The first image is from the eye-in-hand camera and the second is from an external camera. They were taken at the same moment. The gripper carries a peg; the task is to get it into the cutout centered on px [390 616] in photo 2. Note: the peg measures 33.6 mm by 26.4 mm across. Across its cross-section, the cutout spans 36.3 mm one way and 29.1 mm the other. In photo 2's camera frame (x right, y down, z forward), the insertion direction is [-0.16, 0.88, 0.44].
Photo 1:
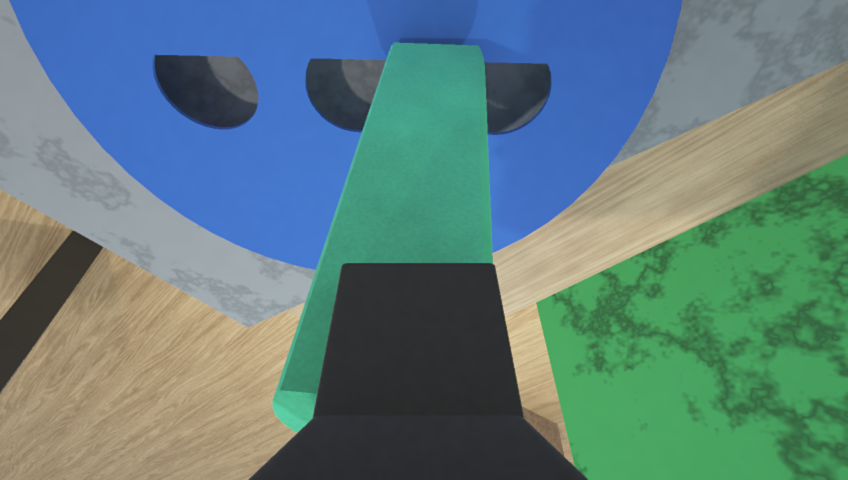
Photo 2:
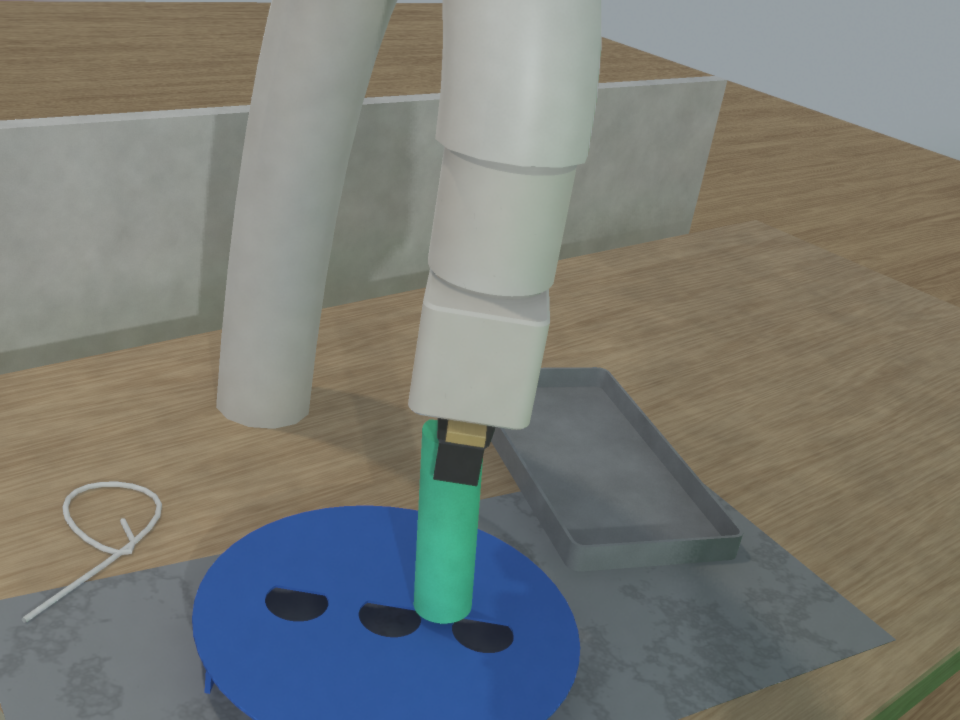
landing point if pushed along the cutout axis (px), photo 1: (434, 64)
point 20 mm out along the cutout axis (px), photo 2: (394, 588)
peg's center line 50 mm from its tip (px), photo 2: (447, 533)
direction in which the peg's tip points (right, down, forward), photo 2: [-0.06, 0.89, 0.45]
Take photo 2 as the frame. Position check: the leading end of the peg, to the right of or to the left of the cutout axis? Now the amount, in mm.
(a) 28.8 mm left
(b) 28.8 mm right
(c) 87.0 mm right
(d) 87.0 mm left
b
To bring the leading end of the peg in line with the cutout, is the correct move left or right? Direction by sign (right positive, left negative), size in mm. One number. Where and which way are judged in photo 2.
-28.8
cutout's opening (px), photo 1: (355, 89)
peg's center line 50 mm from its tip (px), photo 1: (422, 160)
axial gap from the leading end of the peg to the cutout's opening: 6.8 mm
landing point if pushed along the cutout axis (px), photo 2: (441, 613)
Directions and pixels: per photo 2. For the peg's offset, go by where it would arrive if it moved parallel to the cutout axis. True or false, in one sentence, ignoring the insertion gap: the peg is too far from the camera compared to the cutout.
True, it is too far from the camera.
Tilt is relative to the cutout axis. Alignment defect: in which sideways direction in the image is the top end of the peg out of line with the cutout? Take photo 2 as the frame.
Left
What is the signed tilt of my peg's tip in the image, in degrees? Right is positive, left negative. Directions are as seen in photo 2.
5°
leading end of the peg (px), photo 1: (435, 73)
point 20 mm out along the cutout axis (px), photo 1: (348, 117)
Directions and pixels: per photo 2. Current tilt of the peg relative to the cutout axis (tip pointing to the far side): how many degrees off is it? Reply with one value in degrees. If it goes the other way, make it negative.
0
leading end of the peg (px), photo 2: (442, 604)
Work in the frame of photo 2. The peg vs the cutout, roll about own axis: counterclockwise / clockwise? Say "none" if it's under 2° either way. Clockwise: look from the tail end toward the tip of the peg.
none
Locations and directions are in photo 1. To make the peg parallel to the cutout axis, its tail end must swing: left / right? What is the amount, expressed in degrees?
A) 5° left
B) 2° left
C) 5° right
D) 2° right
C
